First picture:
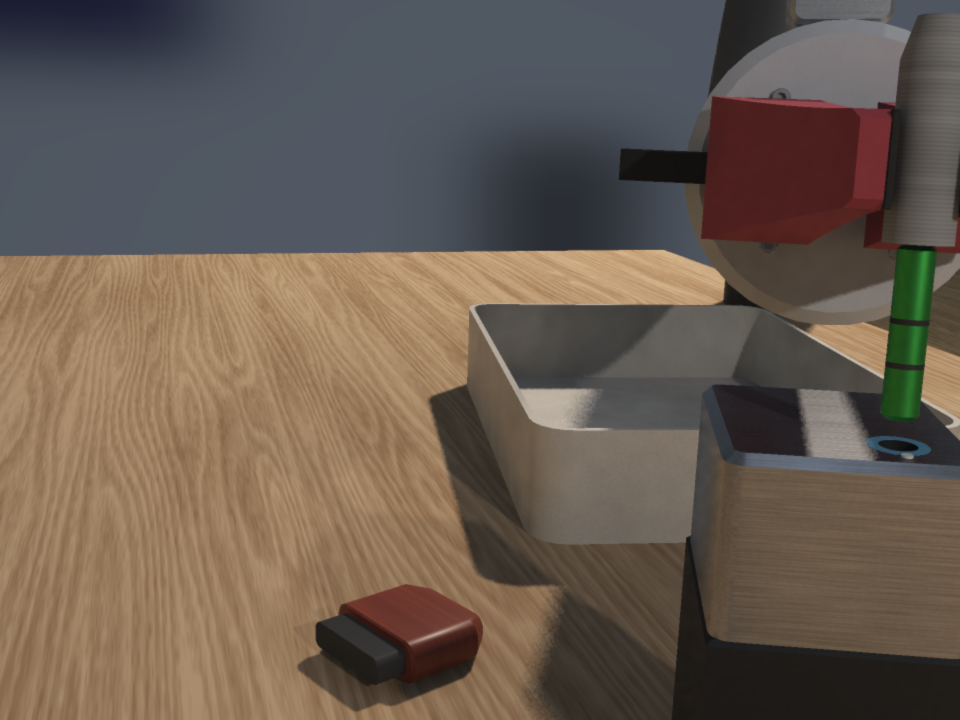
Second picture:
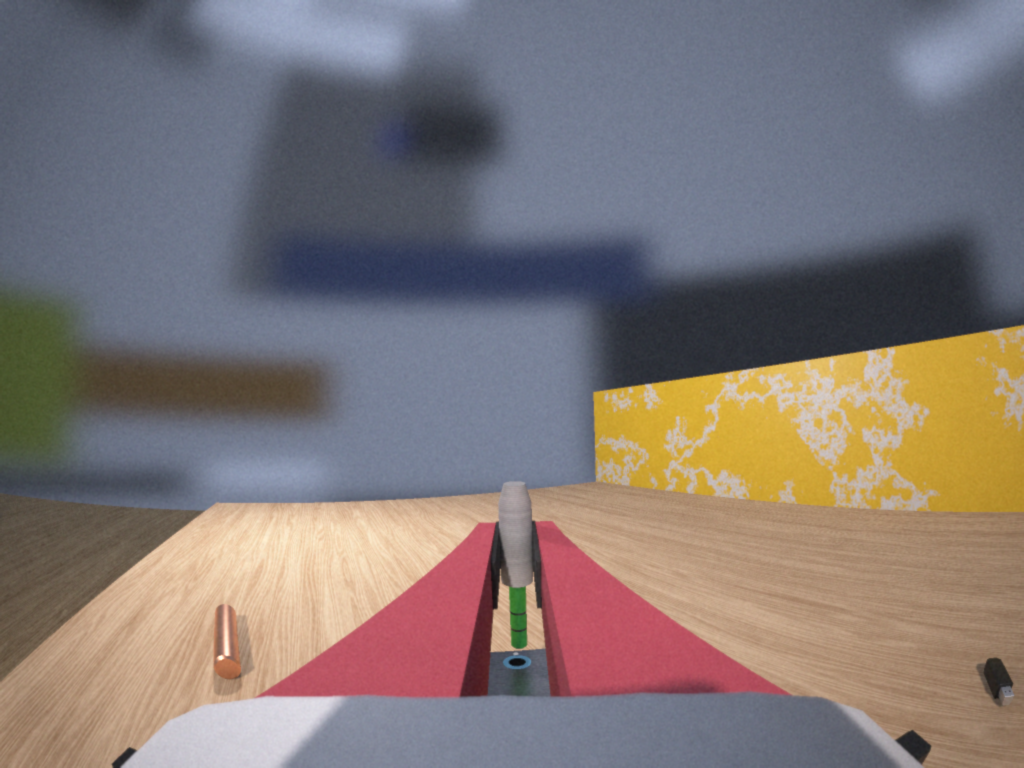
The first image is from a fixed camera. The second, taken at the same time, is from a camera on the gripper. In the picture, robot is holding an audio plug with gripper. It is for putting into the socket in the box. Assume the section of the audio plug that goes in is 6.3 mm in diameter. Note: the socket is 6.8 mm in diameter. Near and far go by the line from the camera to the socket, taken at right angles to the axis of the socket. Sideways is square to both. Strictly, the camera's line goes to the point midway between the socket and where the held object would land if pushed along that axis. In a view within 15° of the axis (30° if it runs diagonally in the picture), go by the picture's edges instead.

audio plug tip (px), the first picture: [899, 419]
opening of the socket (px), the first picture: [898, 445]
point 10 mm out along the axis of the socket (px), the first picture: [905, 390]
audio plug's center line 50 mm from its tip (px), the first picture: [930, 122]
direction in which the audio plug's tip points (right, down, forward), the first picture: [-0.05, 0.99, 0.15]
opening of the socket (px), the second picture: [517, 662]
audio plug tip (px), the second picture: [519, 646]
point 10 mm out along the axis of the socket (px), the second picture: [516, 640]
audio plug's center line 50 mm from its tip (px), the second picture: [515, 530]
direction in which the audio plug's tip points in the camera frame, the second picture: [0.02, 1.00, 0.00]
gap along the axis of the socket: 5.7 mm
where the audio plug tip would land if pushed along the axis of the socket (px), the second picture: [519, 657]
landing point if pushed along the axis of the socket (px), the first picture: [895, 450]

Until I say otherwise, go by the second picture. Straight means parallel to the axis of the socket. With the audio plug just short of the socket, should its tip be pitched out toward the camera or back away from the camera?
Out toward the camera

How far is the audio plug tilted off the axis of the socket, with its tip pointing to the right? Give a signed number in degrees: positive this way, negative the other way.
0

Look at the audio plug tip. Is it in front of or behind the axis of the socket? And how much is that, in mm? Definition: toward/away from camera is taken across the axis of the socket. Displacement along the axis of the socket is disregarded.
behind, 3.3 mm

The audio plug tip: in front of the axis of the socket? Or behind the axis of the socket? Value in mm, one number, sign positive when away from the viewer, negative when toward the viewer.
3.3

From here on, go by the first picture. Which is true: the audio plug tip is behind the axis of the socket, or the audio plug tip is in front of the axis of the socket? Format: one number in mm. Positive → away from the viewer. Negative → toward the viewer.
-3.4

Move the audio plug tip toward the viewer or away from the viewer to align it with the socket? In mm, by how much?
away, 3.4 mm

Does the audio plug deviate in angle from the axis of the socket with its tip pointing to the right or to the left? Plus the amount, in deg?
right, 1°
